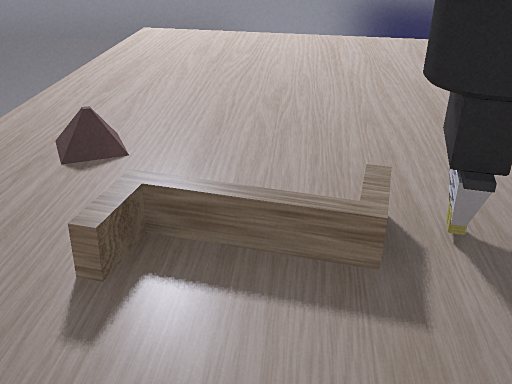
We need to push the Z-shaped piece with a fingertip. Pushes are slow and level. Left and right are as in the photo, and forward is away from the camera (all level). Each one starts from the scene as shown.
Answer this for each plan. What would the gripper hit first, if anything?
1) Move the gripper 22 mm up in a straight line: Nothing
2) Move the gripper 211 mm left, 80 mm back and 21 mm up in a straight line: The Z-shaped piece
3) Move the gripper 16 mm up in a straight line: Nothing
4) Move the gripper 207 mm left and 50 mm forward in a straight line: The Z-shaped piece
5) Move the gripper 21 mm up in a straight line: Nothing
